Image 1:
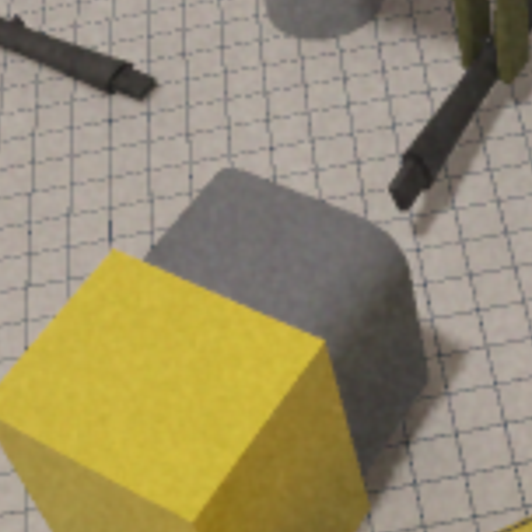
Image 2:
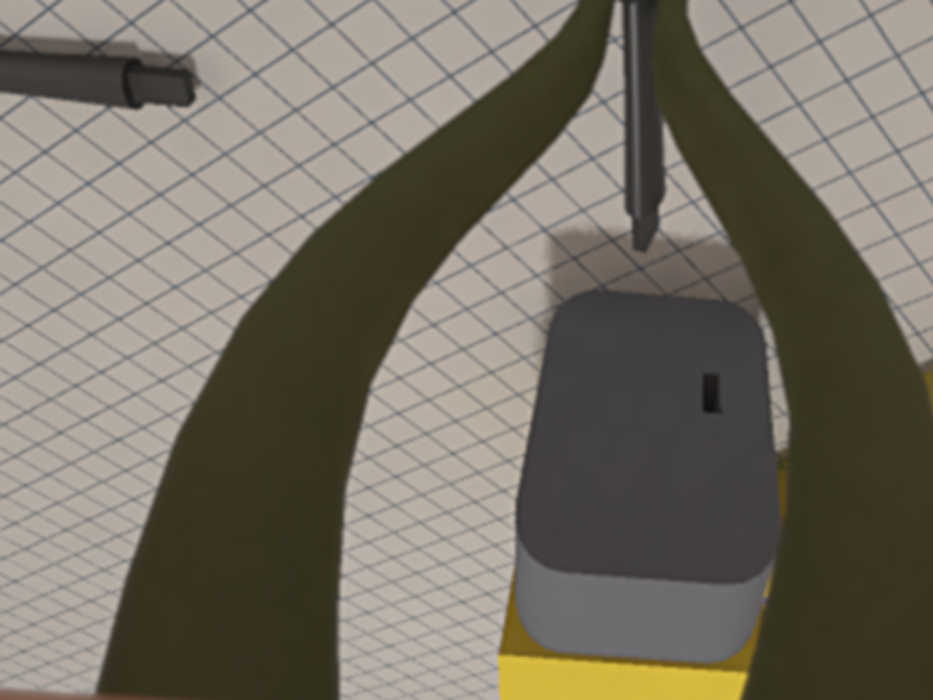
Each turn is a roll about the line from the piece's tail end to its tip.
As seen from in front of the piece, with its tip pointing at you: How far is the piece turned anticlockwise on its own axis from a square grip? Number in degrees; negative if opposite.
18
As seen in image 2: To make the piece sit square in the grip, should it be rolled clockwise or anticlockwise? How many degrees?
18° anticlockwise
